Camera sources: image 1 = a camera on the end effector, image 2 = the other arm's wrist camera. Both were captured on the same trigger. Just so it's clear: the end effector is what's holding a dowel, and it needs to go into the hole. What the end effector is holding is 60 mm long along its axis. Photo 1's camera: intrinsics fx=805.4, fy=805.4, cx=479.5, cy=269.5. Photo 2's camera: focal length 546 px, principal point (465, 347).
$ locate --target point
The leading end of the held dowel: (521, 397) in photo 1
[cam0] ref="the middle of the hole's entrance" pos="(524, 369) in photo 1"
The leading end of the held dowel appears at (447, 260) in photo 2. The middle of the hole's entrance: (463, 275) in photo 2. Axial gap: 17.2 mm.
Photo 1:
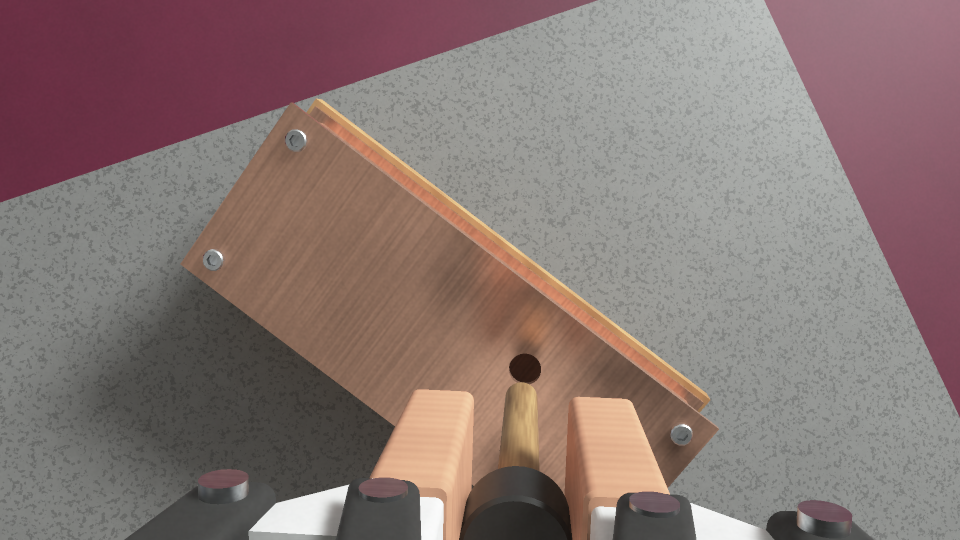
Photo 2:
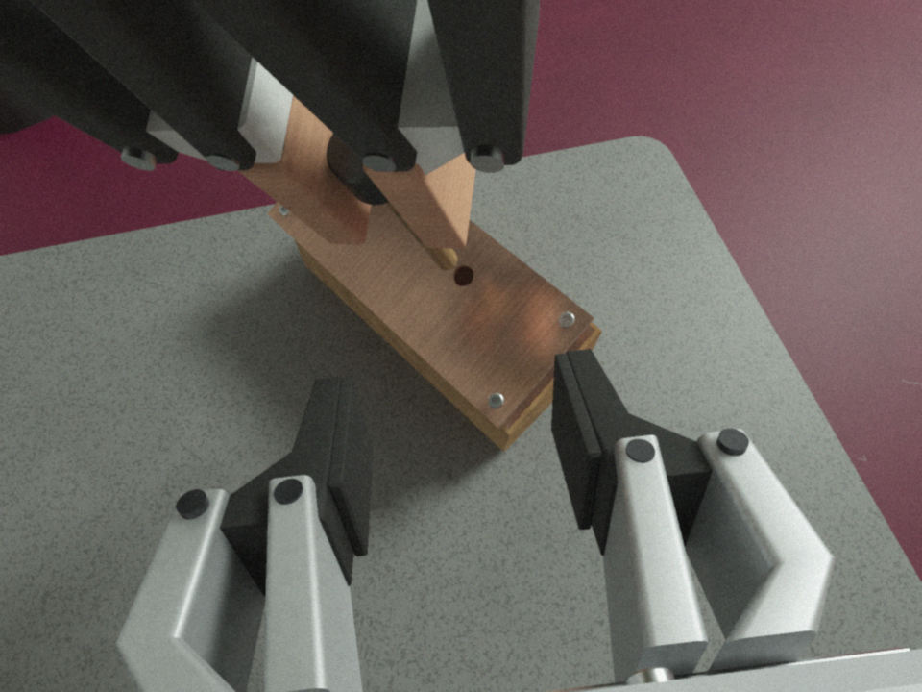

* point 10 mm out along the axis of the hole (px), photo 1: (523, 383)
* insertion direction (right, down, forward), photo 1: [0.09, -0.15, 0.98]
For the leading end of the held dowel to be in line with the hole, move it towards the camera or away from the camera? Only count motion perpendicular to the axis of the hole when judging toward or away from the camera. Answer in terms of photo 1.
towards
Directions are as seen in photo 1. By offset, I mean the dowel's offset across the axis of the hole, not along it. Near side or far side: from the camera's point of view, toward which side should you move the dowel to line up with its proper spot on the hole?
Near side
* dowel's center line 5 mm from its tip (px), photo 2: (442, 253)
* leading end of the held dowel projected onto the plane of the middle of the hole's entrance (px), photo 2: (462, 277)
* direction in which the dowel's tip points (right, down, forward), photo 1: [0.06, -0.14, 0.99]
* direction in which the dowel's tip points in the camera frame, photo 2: [0.22, 0.18, 0.96]
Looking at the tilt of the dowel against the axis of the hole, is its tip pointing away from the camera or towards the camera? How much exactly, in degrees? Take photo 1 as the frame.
away, 1°
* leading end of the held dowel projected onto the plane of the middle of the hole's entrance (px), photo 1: (524, 372)
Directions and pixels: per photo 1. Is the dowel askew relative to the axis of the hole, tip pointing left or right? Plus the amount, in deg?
left, 1°
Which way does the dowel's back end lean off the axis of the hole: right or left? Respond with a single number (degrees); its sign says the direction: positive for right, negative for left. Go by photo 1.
1
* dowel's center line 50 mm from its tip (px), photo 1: (516, 515)
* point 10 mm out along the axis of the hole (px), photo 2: (454, 265)
